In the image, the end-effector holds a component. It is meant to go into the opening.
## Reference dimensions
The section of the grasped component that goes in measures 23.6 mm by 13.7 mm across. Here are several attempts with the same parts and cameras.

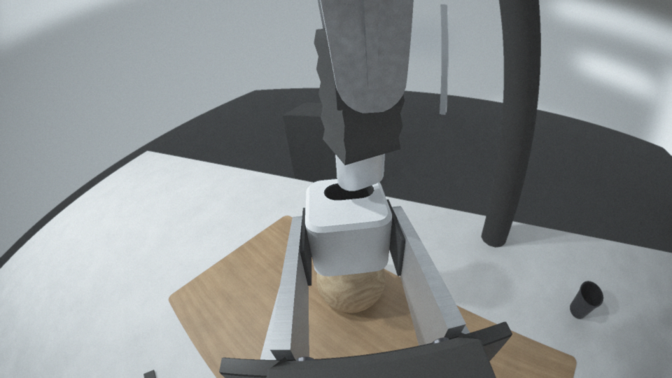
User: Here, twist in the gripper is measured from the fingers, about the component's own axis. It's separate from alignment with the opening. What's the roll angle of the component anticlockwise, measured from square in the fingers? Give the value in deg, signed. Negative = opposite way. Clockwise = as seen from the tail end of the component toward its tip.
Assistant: 19
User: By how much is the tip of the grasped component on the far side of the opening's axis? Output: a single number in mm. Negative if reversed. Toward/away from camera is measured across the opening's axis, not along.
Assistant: -1
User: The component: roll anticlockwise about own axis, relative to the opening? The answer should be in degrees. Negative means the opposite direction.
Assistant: 19
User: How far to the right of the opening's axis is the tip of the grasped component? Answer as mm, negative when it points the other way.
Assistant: 6
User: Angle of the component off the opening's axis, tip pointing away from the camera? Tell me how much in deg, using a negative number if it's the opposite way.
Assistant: 6
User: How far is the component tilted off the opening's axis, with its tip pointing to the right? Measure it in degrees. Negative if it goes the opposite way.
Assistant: -1
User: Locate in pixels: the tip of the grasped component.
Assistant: [360, 179]
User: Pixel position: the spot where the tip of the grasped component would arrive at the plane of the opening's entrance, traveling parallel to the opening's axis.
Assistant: [361, 190]

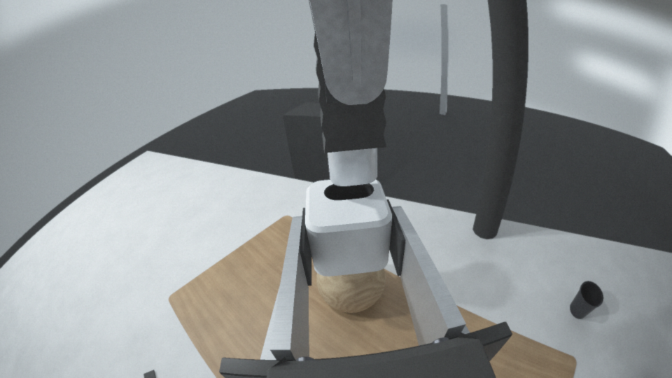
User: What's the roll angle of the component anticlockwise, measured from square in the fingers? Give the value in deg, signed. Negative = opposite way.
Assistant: 0
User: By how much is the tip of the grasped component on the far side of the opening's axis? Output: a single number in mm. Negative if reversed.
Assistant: 1
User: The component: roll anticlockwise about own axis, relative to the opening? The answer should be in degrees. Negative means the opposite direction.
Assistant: 1
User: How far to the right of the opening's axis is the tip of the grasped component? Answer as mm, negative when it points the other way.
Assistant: 3
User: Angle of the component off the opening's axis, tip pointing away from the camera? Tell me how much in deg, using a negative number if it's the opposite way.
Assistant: -4
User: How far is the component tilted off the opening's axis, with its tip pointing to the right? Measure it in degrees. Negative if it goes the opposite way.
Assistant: 0
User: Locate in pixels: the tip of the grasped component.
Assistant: [353, 178]
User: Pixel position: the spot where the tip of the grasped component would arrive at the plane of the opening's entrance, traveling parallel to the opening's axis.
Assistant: [354, 188]

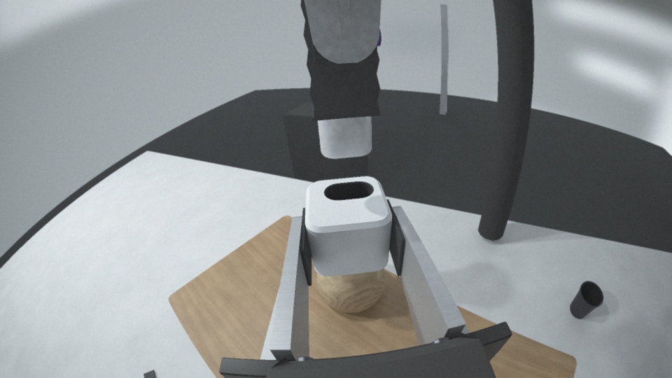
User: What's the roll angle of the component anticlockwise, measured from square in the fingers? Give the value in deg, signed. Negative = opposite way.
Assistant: 0
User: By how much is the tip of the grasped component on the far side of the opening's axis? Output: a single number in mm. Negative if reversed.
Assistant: 0
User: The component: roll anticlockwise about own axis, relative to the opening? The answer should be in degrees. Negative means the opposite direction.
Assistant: 0
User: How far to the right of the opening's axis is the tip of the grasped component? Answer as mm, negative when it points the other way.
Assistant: 0
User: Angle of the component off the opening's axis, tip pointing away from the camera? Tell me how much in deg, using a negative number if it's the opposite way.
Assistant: 0
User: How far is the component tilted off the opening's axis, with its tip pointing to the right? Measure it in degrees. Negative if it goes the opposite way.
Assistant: 0
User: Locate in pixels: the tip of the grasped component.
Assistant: [346, 151]
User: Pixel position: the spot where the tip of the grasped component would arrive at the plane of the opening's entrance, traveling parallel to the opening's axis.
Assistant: [348, 190]

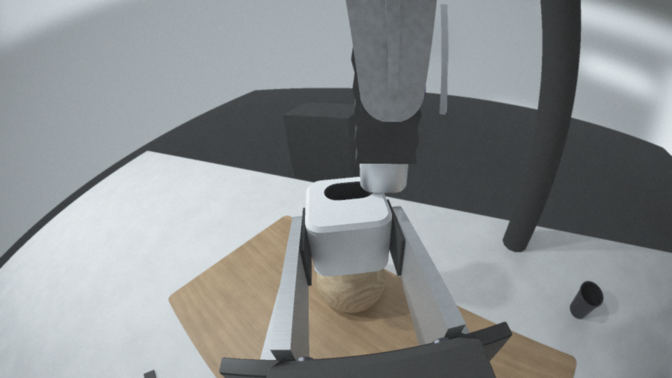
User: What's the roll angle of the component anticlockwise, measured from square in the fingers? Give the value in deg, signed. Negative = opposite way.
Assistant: 0
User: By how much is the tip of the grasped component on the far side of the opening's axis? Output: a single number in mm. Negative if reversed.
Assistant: 3
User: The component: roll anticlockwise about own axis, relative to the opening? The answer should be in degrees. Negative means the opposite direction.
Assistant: -9
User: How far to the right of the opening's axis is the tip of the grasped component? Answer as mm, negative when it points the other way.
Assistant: 18
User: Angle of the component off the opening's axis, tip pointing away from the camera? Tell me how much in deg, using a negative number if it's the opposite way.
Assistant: 3
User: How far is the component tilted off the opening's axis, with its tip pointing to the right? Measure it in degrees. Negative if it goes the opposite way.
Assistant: -1
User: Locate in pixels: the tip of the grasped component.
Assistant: [383, 184]
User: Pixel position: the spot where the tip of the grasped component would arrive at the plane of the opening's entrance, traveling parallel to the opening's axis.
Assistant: [383, 186]

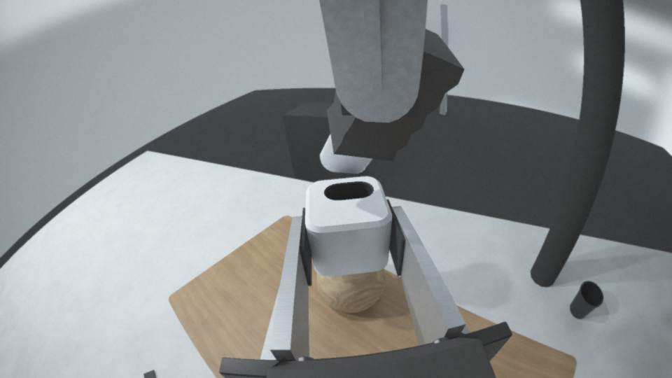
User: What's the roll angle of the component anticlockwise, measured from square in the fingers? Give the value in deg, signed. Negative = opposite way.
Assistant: 31
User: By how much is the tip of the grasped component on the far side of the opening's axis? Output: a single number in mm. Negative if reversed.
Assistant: 2
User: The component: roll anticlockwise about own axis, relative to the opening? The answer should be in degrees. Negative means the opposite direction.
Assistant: 7
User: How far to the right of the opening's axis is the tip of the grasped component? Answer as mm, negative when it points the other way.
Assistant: -2
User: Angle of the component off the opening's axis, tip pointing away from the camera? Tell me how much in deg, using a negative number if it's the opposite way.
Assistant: 26
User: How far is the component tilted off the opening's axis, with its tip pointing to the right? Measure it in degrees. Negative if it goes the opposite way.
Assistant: -24
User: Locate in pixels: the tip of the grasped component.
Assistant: [342, 161]
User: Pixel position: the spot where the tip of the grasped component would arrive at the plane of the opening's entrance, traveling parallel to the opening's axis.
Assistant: [344, 188]

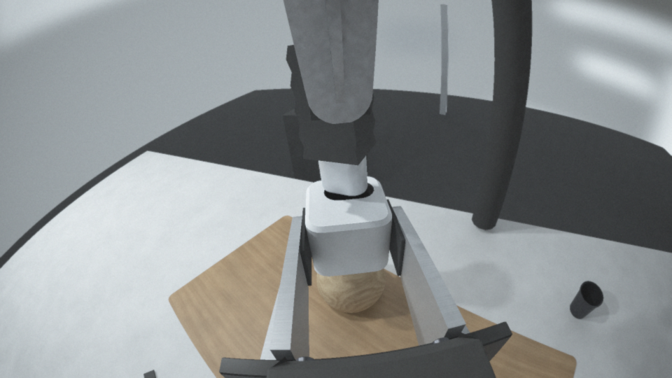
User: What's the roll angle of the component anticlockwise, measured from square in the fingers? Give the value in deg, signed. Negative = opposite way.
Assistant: -29
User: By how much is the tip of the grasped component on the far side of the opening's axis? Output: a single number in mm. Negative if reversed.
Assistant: 0
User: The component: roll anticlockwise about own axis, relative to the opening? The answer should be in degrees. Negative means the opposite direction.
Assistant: -29
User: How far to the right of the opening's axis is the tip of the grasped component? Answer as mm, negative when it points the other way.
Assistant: -2
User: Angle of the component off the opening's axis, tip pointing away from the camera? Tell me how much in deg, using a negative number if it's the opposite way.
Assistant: -1
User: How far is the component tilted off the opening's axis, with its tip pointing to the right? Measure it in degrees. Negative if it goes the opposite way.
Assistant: 2
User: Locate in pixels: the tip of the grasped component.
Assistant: [344, 186]
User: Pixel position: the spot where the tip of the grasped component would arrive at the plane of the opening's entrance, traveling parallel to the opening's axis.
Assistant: [345, 190]

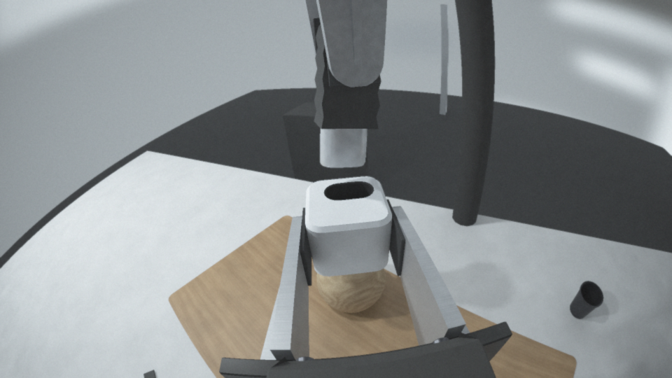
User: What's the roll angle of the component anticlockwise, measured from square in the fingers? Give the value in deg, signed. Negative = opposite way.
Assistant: -1
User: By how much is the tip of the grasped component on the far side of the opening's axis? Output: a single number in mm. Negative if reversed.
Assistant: 9
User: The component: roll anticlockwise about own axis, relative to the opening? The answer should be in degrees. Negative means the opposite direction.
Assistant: 9
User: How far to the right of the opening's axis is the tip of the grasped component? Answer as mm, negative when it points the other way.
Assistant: -2
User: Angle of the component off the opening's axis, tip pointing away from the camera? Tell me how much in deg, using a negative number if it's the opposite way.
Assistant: -11
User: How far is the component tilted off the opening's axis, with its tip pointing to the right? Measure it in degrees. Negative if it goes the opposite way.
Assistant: -6
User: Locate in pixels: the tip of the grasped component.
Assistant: [342, 163]
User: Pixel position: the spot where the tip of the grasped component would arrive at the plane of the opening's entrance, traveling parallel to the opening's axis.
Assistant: [343, 181]

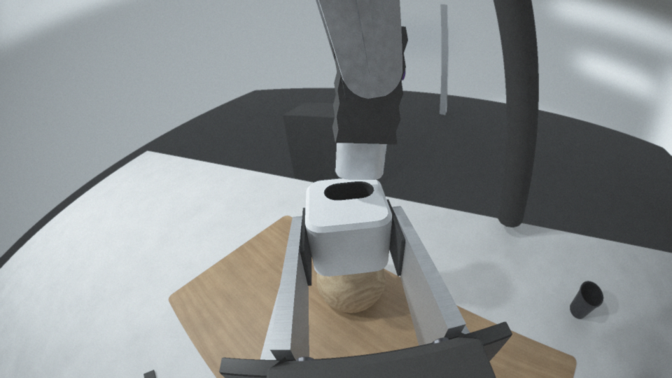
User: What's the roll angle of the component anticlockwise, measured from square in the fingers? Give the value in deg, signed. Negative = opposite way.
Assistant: 0
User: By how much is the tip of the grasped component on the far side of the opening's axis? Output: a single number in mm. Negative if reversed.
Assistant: 2
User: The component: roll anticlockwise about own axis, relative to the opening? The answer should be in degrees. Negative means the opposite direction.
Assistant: 0
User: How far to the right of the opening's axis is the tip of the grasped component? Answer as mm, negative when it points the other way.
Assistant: 6
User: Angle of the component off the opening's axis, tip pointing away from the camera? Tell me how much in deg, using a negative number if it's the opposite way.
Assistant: -5
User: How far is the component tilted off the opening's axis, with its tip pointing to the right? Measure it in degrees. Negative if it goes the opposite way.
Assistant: -6
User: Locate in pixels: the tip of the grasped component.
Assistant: [359, 173]
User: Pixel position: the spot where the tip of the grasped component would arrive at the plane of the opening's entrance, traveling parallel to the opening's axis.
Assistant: [359, 187]
